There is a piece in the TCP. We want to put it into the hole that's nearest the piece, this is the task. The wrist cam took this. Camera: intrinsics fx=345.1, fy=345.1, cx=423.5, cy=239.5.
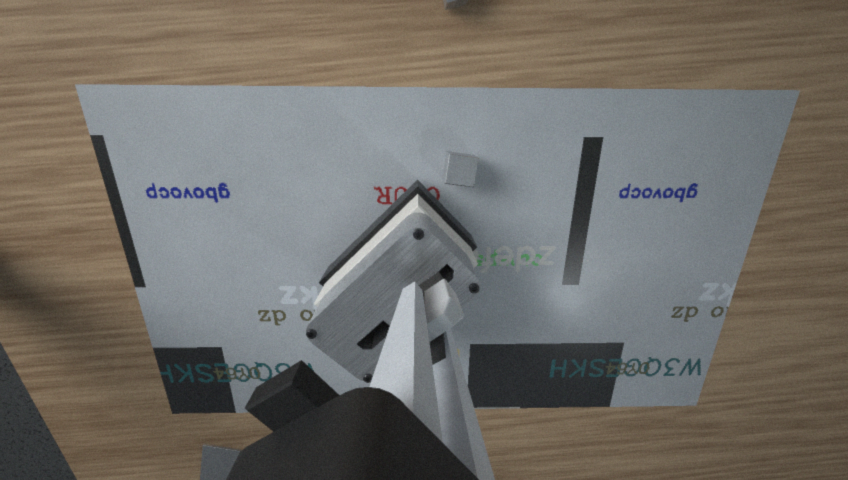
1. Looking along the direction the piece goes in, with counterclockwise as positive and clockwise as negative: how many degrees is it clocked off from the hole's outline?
-9°

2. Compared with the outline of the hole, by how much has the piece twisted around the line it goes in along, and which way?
Clockwise, 9°.

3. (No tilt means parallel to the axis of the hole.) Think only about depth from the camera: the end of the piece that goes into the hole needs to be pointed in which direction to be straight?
Toward the camera

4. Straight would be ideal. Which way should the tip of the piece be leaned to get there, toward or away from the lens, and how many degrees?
Toward the lens, 5°

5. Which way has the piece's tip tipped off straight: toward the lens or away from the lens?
Away from the lens, by 5°.

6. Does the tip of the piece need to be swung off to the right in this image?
Yes.

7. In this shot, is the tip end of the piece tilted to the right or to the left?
It's tilted to the left.

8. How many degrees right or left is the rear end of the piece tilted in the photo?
2° right.

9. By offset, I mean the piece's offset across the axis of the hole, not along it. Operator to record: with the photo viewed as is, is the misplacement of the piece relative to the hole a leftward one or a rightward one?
Leftward
